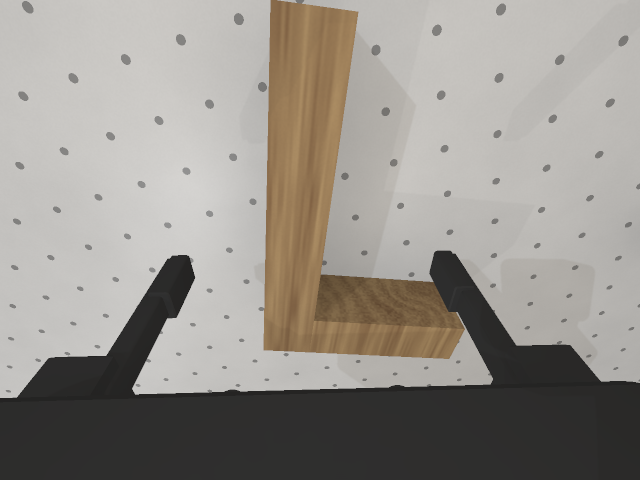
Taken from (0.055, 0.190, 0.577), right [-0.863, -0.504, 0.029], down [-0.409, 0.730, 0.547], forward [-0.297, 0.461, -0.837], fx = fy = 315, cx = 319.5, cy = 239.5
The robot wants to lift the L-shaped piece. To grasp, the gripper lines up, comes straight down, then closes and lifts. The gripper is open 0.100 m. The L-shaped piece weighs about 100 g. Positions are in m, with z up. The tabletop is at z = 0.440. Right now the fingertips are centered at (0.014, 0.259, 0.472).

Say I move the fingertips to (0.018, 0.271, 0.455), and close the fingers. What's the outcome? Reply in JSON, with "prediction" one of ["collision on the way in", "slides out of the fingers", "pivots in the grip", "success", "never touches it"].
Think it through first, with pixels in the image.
Open fingertips: (188, 257) and (397, 253)
Their height above the table: 0.015 m
Way in: clear.
The fingers overlap it by 0.020 m from their tips.
Width at the pads: 0.024 m
Once gripped, the pads press on it about 5° from head-on.
Weight: about 100 g
Center of mass: (330, 253), 0.017 m horizontally from the middle of where it's gripped
The pads can hold that.
Answer: {"prediction": "success"}

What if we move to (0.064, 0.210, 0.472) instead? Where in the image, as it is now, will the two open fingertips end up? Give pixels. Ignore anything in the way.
(80, 88) and (414, 86)

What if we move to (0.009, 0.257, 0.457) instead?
(215, 245) and (431, 242)

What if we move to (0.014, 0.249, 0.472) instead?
(200, 247) and (447, 243)
